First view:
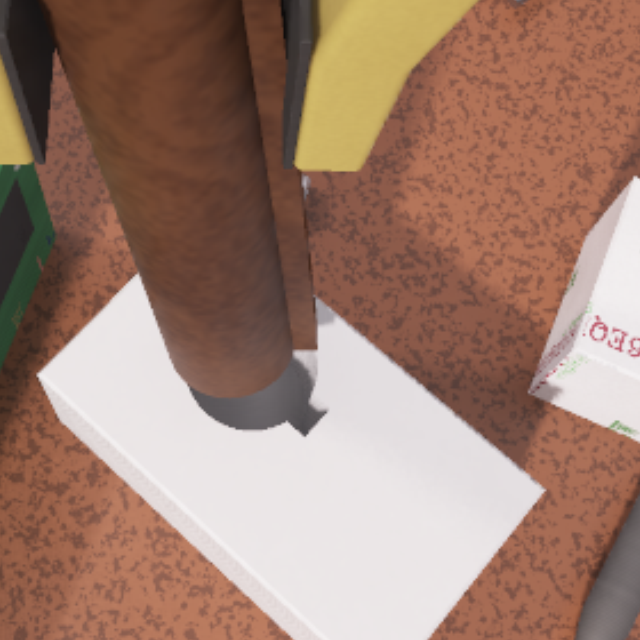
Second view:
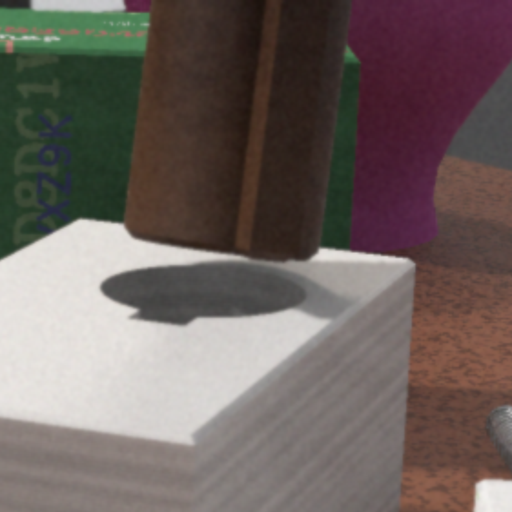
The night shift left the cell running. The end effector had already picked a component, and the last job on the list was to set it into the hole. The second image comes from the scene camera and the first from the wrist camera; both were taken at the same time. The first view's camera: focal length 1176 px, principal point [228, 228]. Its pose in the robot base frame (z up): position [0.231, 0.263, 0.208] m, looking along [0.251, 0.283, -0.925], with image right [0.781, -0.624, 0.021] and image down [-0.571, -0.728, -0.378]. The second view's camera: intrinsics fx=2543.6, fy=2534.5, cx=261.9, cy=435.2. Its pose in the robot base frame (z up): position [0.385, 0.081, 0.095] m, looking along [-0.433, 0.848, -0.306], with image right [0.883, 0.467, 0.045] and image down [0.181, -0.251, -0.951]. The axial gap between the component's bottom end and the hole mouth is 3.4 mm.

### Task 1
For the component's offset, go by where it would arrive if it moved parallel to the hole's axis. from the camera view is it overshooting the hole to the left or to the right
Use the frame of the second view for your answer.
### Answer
to the right
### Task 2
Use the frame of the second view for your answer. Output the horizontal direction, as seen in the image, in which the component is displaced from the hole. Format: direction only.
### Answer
right
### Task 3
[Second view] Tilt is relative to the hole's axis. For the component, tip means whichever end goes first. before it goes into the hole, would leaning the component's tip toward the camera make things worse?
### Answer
yes
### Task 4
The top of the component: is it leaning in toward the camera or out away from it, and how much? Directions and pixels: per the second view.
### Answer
Out away from the camera, 10 degrees
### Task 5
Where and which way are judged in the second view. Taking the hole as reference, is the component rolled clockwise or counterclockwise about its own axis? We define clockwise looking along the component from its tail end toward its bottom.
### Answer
counterclockwise
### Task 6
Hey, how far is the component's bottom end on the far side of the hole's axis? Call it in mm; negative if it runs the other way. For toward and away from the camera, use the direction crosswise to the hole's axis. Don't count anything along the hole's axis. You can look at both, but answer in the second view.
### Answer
4
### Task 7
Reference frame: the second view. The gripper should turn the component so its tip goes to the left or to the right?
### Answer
So the tip goes to the right.
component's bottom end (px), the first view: [232, 340]
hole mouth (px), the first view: [251, 365]
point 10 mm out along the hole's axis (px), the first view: [253, 346]
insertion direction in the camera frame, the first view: [-0.02, 0.38, 0.93]
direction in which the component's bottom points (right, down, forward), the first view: [0.11, 0.51, 0.85]
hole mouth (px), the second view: [203, 290]
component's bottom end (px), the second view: [220, 248]
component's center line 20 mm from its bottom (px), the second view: [245, 49]
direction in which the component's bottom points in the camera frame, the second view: [-0.13, 0.98, 0.13]
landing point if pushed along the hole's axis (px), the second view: [219, 281]
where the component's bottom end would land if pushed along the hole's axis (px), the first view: [231, 346]
